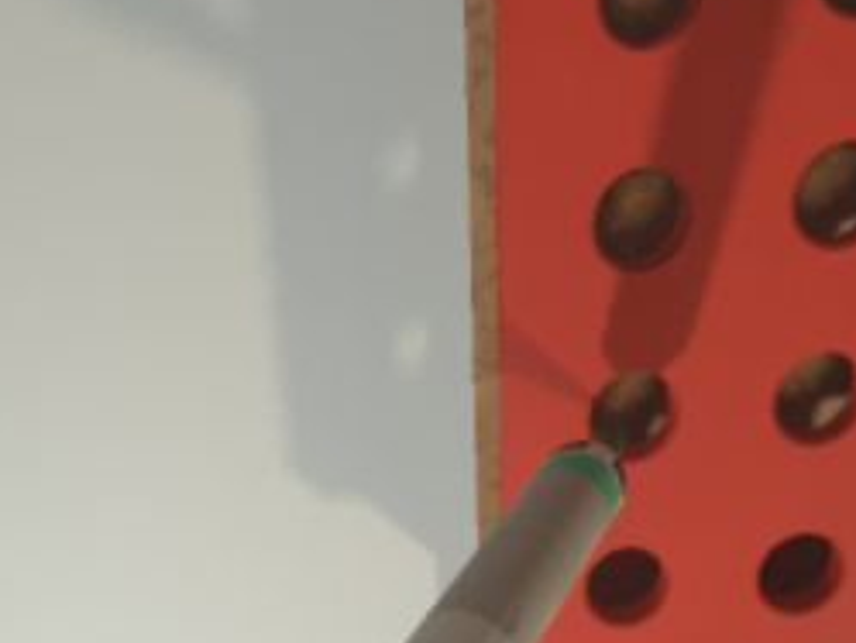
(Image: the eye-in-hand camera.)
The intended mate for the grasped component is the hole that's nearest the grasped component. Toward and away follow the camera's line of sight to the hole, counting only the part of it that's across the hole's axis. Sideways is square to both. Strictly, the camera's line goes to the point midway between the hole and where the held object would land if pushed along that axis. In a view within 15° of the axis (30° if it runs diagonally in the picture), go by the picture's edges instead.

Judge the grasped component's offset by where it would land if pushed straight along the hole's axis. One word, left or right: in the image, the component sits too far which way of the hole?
left

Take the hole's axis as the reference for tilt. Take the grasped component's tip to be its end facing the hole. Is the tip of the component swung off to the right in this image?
Yes.

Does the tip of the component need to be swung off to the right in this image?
No.
